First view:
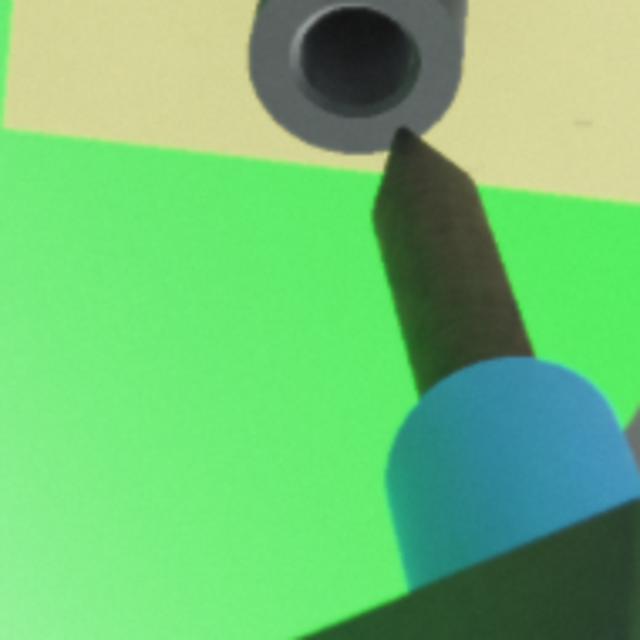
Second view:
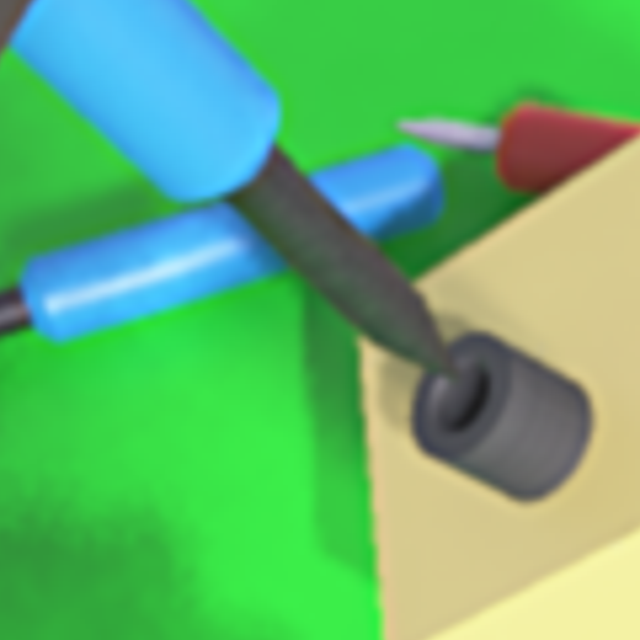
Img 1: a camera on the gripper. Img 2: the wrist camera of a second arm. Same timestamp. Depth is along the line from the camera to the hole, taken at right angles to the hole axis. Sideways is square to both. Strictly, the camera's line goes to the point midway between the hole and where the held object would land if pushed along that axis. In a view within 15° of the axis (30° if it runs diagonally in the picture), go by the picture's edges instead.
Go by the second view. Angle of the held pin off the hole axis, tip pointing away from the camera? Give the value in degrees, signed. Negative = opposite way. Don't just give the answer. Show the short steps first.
If it were straight, the held pin would be seen about 51° from end-on
It's seen about 49° from end-on
Its rear end leans 51 - 49 = 2° nearer to the camera, so its tip points further from the camera
Answer: 2

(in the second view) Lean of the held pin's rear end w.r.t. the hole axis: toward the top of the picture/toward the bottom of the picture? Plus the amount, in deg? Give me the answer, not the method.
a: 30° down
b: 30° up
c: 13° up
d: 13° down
c

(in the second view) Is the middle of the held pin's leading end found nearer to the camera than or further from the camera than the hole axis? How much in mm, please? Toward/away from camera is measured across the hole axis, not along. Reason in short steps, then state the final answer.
The second view: tip at [455, 378], hole at [460, 395]
The first view: tip at [402, 133], hole at [355, 60]
Let g be the gap along the axis, d the offset away from the second view's camera, and s the offset downward in the second view
s ≈ -1.2 mm
In the second view it looks 1.0 mm out along the axis: 0.77 g + 0.64 d = 1.0
In the first view it looks 3.5 mm out along the axis: 0.52 g - 0.61 d + 0.6 s = 3.5
Solving: g = 4.1 mm, d = -3.4 mm
Answer: nearer, 3.4 mm
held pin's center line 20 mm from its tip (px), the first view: [460, 322]
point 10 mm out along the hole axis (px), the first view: [340, 159]
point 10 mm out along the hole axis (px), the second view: [378, 351]
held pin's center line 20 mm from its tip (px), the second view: [316, 238]
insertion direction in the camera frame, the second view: [0.65, 0.32, 0.70]
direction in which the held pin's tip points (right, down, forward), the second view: [0.50, 0.48, 0.72]
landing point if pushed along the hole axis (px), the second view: [488, 395]
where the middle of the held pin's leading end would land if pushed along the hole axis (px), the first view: [407, 93]
